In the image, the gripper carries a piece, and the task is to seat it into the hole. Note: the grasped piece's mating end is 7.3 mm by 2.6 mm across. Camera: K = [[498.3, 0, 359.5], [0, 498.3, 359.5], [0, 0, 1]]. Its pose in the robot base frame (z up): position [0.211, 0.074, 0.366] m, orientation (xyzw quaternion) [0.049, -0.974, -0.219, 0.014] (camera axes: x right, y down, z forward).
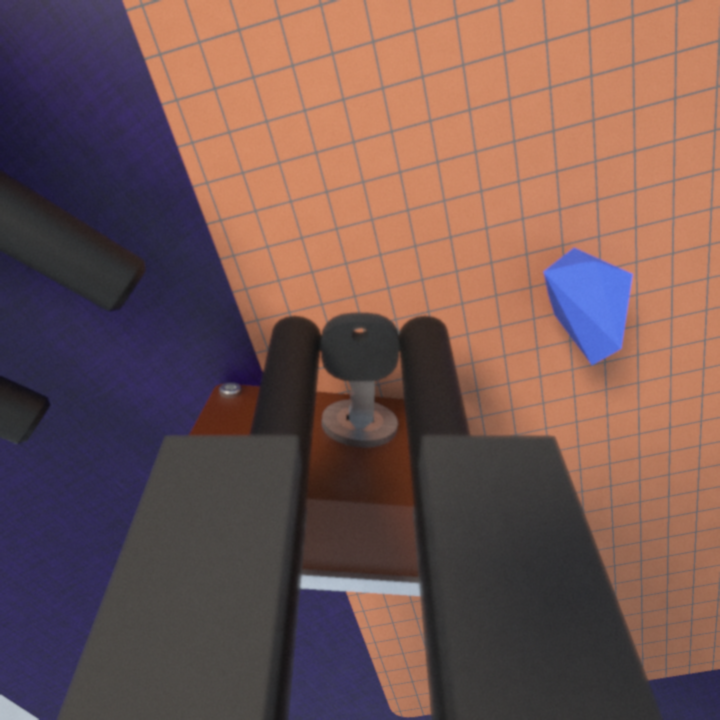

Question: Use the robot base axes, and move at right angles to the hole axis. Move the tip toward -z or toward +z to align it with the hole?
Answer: -z

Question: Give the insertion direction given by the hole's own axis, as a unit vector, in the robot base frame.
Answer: [0.00, 1.00, 0.00]

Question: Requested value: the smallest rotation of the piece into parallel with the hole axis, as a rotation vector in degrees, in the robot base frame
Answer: [16, 0, -6]

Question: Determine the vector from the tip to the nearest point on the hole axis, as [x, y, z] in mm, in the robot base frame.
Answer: [-0.1, 0.0, -4.2]

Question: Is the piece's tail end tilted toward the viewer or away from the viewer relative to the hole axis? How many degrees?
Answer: toward, 16°

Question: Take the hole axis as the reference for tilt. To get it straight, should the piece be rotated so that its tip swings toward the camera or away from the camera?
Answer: Toward the camera

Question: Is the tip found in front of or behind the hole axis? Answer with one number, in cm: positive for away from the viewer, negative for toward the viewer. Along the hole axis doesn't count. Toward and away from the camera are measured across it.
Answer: -0.42

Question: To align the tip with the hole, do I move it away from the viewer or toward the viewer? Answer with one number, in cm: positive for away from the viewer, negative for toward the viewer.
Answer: 0.42
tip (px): [360, 424]
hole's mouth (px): [360, 418]
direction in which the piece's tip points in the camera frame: [0.00, 0.75, 0.66]
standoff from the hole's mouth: 0.06 cm
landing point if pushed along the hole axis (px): [359, 426]
